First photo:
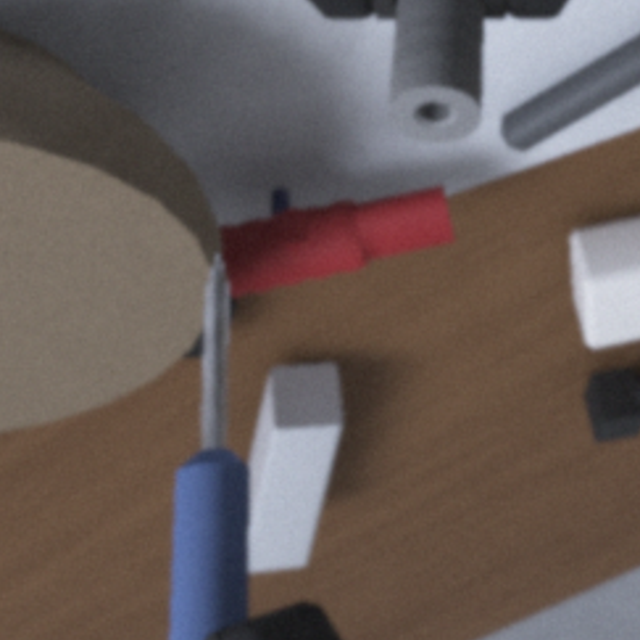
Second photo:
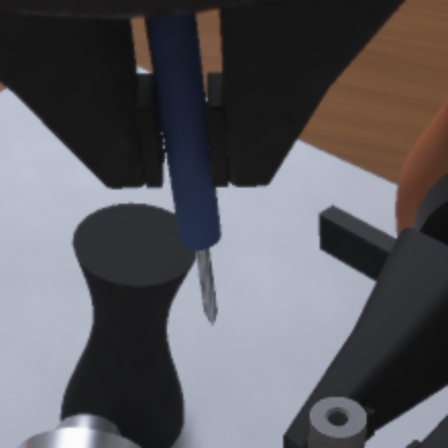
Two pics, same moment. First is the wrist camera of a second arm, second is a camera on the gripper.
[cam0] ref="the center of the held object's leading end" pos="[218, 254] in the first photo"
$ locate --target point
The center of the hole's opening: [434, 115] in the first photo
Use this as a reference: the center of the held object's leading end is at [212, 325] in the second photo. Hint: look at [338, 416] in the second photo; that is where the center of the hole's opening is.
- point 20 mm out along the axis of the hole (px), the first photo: [424, 296]
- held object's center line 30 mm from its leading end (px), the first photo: [211, 579]
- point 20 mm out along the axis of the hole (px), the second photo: [343, 320]
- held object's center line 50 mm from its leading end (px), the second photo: [177, 72]
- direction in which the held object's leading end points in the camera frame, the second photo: [0.06, 0.73, 0.68]
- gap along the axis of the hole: 10.9 mm
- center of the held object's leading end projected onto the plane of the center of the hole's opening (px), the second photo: [214, 374]
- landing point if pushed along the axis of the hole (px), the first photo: [234, 164]
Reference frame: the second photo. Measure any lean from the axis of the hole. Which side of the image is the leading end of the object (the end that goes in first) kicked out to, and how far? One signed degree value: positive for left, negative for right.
-2.6°
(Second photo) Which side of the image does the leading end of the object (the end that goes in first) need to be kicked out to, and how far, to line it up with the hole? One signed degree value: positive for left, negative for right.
2.6°
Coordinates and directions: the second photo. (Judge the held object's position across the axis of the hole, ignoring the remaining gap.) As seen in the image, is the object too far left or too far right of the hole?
Too far left
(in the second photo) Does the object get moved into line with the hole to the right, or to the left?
right
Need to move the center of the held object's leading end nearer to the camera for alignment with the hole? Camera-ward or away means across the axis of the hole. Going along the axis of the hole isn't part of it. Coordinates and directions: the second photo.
yes
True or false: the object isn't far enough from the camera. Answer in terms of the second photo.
False
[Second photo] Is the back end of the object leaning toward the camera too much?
Yes
